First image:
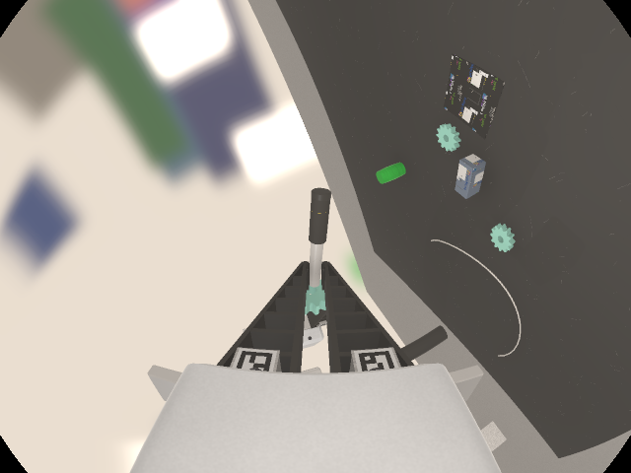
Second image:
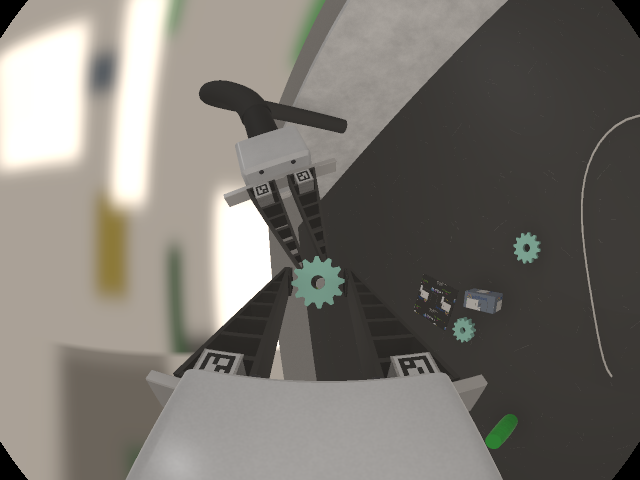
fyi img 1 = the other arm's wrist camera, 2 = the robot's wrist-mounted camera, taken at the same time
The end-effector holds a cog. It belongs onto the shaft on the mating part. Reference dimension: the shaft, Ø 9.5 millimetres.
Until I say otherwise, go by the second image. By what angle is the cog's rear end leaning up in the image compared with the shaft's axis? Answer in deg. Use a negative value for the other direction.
0

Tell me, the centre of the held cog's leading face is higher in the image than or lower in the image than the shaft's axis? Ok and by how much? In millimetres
1 mm higher

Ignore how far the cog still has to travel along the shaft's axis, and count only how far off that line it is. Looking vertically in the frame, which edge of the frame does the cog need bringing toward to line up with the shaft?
The bottom edge
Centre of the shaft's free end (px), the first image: (313, 283)
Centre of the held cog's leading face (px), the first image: (310, 289)
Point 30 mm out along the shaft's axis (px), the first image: (311, 308)
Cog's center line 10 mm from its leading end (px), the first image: (309, 298)
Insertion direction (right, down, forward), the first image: [0.07, -0.86, -0.50]
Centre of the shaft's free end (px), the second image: (321, 283)
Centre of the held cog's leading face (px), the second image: (318, 282)
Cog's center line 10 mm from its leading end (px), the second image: (318, 282)
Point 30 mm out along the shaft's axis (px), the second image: (322, 284)
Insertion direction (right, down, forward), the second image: [-0.01, 0.18, 0.98]
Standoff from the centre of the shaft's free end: 4 mm
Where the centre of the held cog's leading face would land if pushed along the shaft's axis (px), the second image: (318, 282)
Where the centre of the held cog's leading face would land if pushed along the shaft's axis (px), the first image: (310, 285)
